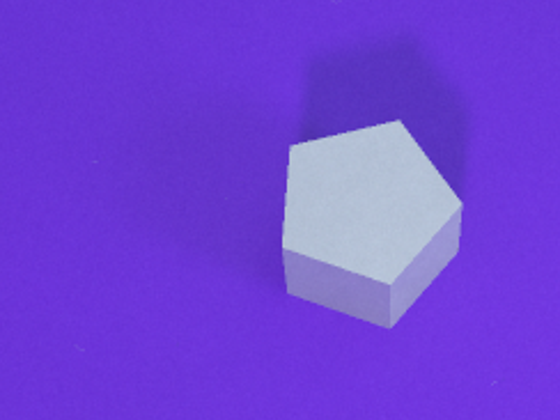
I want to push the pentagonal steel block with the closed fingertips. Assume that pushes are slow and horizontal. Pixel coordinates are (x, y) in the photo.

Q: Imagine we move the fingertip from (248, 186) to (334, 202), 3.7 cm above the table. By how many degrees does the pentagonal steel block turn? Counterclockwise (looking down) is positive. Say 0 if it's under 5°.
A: 0

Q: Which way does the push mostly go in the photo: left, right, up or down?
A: right
